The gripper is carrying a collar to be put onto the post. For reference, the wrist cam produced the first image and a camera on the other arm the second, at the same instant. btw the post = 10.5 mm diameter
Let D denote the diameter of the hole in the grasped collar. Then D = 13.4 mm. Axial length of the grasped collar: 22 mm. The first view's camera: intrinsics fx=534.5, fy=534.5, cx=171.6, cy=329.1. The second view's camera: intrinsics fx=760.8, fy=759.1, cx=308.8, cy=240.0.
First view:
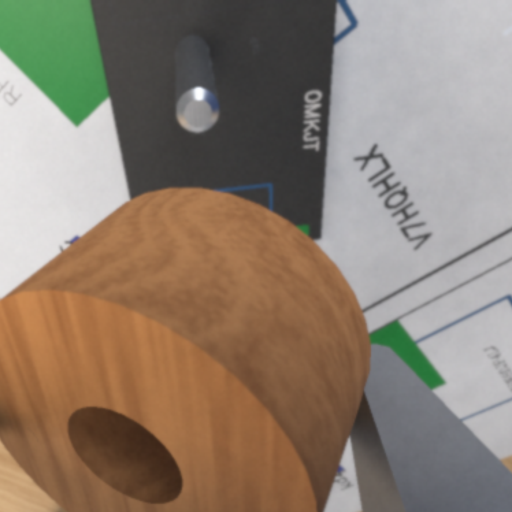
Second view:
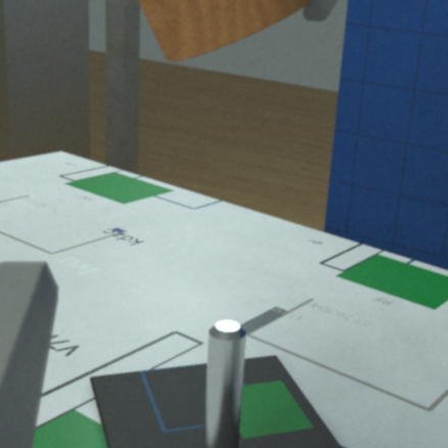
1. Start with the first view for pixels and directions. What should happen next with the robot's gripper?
Swing the collar's tail end 27° right and 6° farther from the camera, pivoting on its leading end. Move the collar 2 mm farther from the camera. Then slide it straight on.

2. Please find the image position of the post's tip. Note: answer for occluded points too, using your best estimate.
x=198, y=113

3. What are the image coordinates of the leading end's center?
x=212, y=333

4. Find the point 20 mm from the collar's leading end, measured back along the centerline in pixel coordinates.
x=131, y=445

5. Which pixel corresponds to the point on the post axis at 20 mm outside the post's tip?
x=201, y=148

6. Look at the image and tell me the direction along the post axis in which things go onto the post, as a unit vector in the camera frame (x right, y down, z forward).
[0.00, -0.67, 0.74]

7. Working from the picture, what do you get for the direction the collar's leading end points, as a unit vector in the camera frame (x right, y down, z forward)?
[0.46, -0.57, 0.68]

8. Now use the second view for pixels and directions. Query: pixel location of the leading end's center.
x=239, y=28

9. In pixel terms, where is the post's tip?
x=227, y=325

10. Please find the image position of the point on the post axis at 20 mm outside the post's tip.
x=231, y=259

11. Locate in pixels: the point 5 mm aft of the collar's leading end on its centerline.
x=231, y=8

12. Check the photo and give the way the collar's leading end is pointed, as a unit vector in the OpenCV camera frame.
[0.37, 0.84, 0.40]

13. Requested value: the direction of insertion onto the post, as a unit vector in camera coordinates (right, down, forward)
[-0.09, 0.94, 0.34]

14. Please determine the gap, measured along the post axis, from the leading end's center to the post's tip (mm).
80 mm

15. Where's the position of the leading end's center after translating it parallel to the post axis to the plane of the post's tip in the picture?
x=222, y=323

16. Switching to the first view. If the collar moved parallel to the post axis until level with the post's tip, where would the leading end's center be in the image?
x=193, y=107
